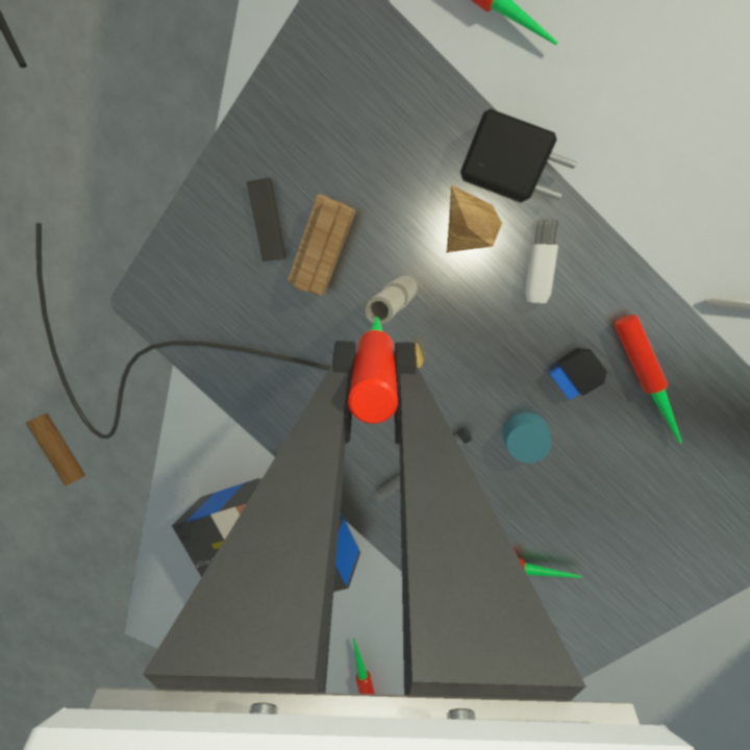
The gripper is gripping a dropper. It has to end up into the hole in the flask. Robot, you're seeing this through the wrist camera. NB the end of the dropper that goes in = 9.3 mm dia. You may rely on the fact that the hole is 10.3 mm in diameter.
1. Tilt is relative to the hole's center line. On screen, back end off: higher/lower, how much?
Lower, 5°

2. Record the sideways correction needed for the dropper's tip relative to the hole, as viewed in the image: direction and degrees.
Right, 10°

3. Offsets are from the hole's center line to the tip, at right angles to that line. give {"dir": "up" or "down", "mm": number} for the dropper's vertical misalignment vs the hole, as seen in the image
{"dir": "down", "mm": 3}
